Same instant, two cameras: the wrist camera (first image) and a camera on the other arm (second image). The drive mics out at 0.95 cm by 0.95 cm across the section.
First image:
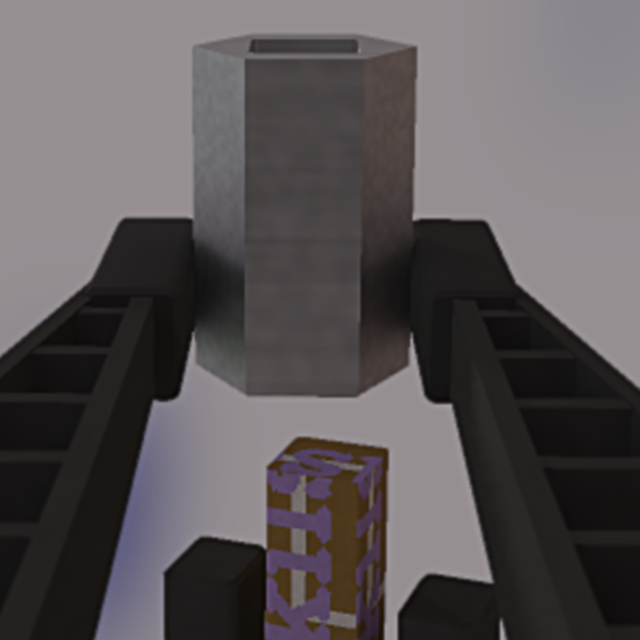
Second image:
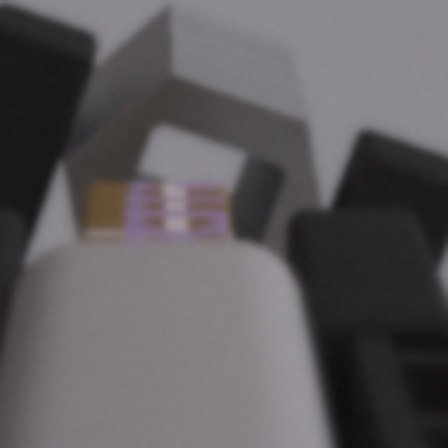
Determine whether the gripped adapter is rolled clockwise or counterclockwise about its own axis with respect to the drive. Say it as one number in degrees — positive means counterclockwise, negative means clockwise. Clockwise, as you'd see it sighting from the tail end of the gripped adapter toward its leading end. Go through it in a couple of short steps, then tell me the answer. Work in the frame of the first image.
Across its leading end, its midline runs from (201, 366) to (402, 368)
Matched to the drive, that would run from (209, 355) to (398, 378)
So it's rolled about 20° counterclockwise
=> 20
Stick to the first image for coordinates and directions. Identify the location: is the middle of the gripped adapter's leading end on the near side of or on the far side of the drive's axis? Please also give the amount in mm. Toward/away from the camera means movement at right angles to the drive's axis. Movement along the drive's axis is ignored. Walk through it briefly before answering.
The first image: leading end at (302, 367), drive at (328, 458)
The second image: leading end at (198, 210), drive at (156, 252)
Let g be the gap along the axis, d the offset away from the first image's camera, and s the offset to the right in the first image
s ≈ -2.6 mm
In the first image it looks 8.6 mm out along the axis: 0.93 g + 0.37 d = 8.6
In the second image it looks 2.9 mm out along the axis: 0.24 g + 0.92 d + 0.32 s = 2.9
Solving: g = 8.5 mm, d = 1.8 mm
=> Far side, 1.8 mm
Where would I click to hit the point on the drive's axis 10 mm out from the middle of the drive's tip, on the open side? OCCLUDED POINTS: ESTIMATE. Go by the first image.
(329, 358)
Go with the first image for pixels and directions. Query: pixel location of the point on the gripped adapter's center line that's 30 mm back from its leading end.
(304, 51)
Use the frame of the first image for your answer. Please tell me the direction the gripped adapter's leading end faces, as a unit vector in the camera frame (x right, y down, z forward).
[0.00, 0.97, 0.26]
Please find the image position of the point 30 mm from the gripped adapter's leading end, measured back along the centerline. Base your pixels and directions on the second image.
(192, 126)
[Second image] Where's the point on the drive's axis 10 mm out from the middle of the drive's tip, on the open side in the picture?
(156, 217)
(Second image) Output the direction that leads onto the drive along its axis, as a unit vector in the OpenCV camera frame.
[-0.03, 0.27, -0.96]
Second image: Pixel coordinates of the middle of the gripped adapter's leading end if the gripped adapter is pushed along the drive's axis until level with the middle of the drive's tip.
(200, 240)
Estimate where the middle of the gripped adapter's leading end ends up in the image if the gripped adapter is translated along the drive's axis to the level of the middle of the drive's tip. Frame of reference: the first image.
(301, 451)
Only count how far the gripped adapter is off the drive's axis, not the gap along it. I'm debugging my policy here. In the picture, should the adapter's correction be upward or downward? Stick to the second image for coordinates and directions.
Downward
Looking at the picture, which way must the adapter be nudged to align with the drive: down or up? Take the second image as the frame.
Down
